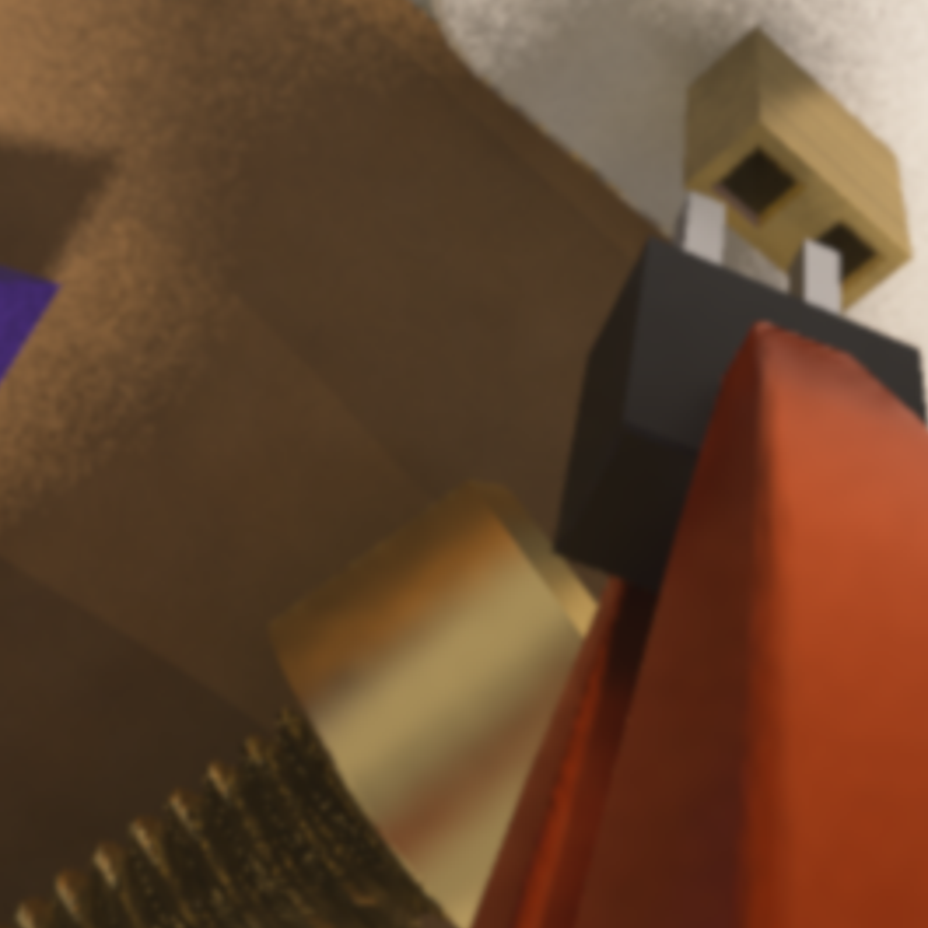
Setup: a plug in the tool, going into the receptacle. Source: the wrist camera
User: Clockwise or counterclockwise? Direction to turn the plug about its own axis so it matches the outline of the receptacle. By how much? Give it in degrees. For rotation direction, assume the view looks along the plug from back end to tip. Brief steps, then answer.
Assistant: Across its tip, its midline runs from (683, 205) to (829, 267)
Matched to the receptacle, that would run from (699, 184) to (812, 287)
So it's rolled about 20° counterclockwise
Answer: 20° clockwise

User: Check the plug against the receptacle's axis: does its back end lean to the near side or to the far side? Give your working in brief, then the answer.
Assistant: If it were straight, the plug would be seen about 32° from end-on
It's seen about 29° from end-on
Its back end leans 32 - 29 = 3° to the near side, so its tip points to the far side
Answer: Near side

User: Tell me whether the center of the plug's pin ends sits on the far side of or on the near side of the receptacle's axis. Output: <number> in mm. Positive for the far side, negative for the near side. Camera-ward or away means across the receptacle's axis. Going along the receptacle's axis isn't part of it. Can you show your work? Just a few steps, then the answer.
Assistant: Tip at (757, 236), receptacle at (799, 223)
Gap along the axis ≈ 6.7 mm
Pushed straight in, it lands at (755, 183)
Its miss has a component of 42.2 px to the near side
Scale that way ≈ 12.64 px/mm
Offset = 42.2 / 12.64 = 3.3 mm
Answer: -3.3
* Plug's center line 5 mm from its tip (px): (755, 276)
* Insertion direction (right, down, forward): [0.02, -0.56, 0.83]
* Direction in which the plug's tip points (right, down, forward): [0.06, -0.52, 0.86]
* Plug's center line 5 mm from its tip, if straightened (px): (758, 280)
